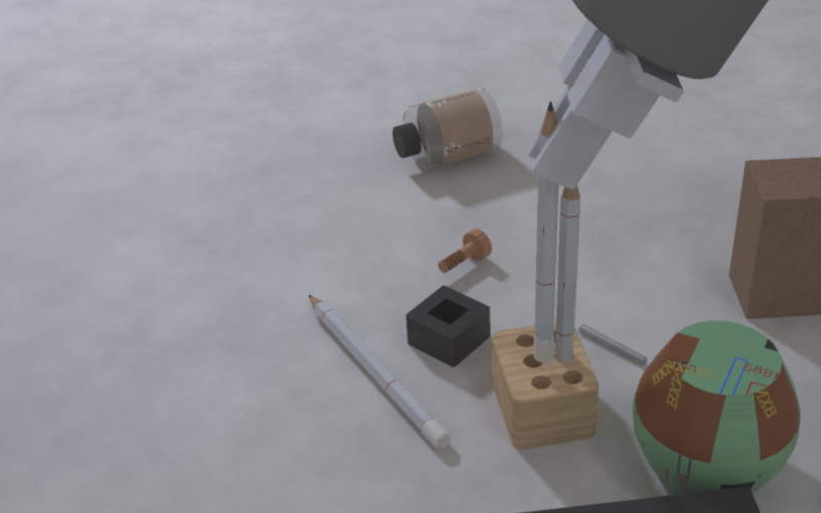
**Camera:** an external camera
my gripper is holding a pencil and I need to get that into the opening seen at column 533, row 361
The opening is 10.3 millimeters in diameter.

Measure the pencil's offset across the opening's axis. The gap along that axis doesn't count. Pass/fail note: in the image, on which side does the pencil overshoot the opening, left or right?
Right

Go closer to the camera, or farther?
Farther.

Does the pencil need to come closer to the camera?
No.
